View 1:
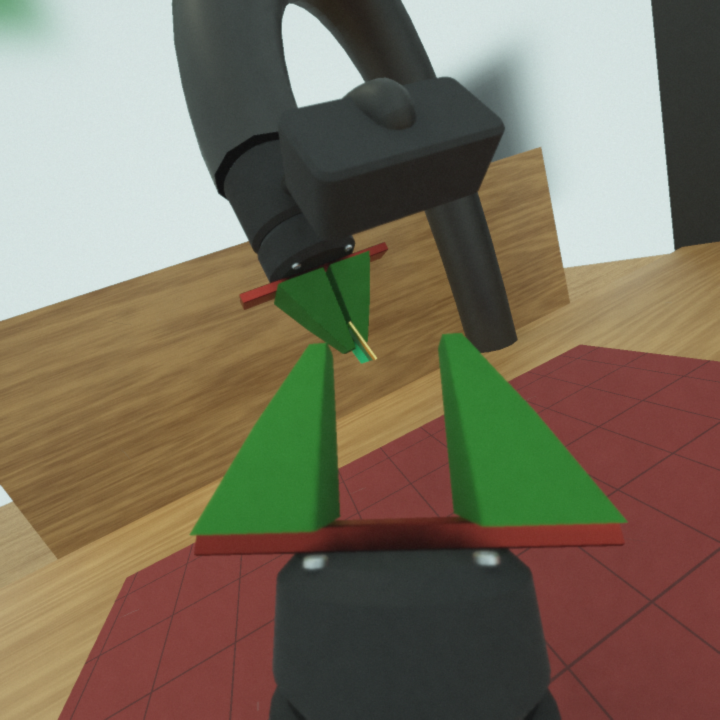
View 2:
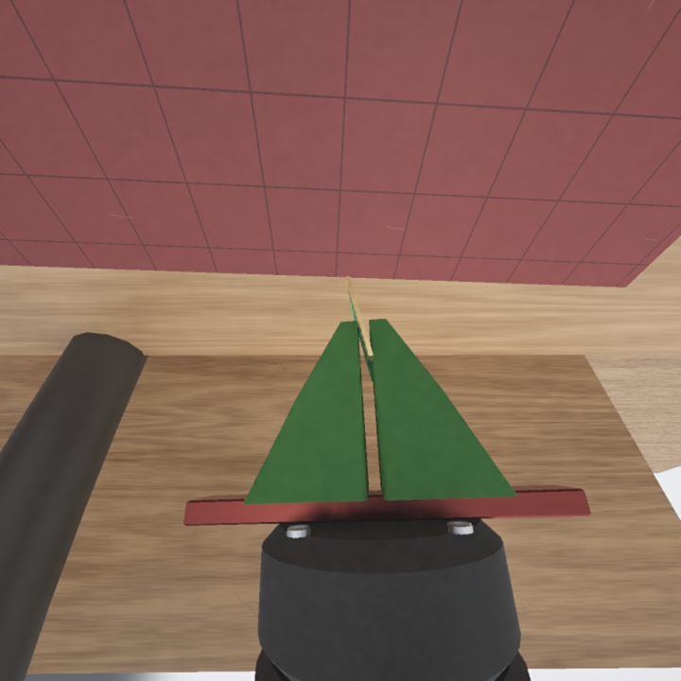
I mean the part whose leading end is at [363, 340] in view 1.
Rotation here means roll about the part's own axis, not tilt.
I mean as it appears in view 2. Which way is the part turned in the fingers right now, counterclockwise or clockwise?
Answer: Counterclockwise
